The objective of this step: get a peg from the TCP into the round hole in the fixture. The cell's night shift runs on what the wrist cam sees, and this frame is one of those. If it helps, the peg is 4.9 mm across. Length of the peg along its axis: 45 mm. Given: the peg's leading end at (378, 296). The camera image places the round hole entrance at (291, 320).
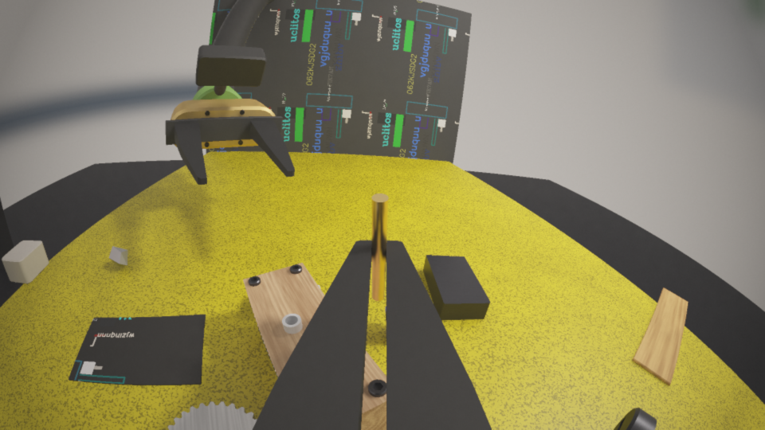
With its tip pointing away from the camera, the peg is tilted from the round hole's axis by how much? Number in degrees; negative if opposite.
10.4
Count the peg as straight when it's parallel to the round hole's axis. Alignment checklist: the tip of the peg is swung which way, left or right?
right
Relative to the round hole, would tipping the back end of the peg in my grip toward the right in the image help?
Yes
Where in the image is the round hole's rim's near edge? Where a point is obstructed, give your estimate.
(291, 324)
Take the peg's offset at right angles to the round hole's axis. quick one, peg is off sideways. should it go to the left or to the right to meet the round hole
to the left
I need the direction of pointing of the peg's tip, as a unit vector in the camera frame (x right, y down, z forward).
[-0.02, 0.81, 0.58]
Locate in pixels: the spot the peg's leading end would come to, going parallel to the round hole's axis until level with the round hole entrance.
(378, 312)
